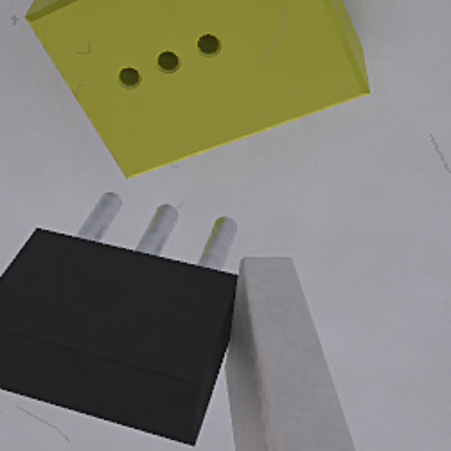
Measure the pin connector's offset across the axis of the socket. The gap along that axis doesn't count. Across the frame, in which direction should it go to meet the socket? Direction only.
left
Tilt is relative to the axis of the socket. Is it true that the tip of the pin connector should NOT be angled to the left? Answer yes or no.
no
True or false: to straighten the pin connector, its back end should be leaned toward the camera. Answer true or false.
false
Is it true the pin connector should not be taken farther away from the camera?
No
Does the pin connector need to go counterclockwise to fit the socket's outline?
Yes
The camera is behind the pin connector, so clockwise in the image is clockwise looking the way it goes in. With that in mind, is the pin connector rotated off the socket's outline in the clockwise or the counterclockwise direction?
It's rotated off in the clockwise direction.
